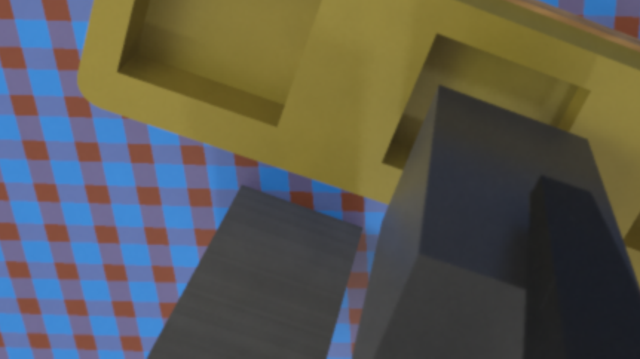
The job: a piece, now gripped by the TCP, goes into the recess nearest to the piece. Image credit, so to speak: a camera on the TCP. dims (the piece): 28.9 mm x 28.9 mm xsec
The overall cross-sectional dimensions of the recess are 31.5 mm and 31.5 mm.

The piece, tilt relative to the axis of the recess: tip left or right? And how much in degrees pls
3° left

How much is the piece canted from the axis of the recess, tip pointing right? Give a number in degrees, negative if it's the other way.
-3

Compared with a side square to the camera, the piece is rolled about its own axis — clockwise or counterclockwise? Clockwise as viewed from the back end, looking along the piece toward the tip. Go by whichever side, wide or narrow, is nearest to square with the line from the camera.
clockwise

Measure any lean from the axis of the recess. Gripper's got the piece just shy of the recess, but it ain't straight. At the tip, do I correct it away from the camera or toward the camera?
Toward

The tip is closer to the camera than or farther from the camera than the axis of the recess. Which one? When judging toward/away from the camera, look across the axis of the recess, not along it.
farther

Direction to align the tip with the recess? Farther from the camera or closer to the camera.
closer

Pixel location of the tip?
(484, 180)

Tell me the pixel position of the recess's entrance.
(483, 127)

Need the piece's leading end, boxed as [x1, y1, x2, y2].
[381, 84, 587, 269]

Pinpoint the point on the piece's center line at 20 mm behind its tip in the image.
(486, 246)

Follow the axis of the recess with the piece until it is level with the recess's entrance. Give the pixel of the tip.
(486, 144)
